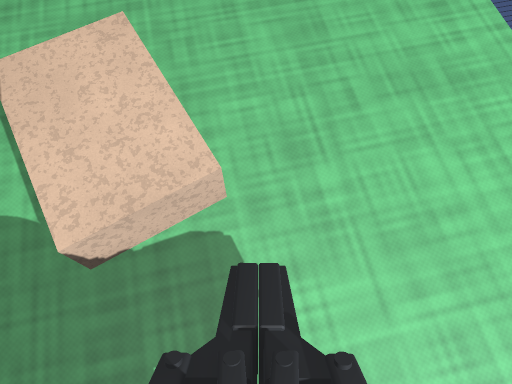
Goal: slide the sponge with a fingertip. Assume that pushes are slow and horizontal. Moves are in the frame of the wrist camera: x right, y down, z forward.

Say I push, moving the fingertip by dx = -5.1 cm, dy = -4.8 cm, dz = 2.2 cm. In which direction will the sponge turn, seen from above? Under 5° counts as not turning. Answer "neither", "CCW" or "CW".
neither

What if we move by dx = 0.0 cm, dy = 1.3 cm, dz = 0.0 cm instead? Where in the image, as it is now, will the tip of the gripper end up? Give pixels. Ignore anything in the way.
(258, 323)

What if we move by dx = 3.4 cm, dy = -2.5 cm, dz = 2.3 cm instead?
(333, 220)
